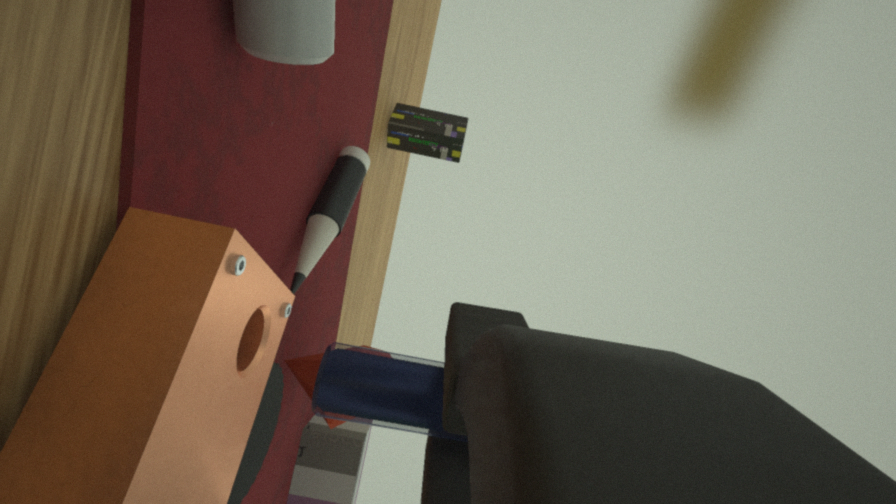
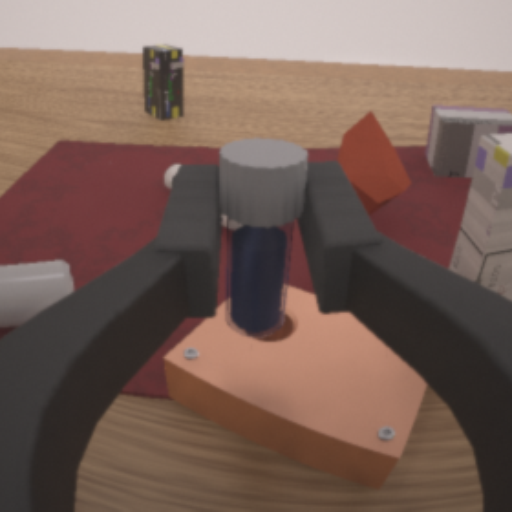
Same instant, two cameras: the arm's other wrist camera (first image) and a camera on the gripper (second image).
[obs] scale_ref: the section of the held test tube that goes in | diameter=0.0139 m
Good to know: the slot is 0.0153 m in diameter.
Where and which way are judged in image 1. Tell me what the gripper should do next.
Swing the held test tube's rear end 3° to the near side, pivoting on its tip. Move the held test tube 5 mm toward the top of the picture and 22 mm to the far side. Then push it straight in.
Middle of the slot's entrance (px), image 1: (254, 340)
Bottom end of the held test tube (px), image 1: (321, 377)
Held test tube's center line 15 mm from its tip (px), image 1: (398, 390)
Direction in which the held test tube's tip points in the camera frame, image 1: [-0.98, -0.20, -0.07]
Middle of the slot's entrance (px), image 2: (269, 321)
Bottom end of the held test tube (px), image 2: (254, 320)
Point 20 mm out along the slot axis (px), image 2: (273, 273)
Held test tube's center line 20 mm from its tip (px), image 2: (258, 253)
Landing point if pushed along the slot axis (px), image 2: (251, 374)
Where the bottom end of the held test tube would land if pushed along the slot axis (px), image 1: (207, 354)
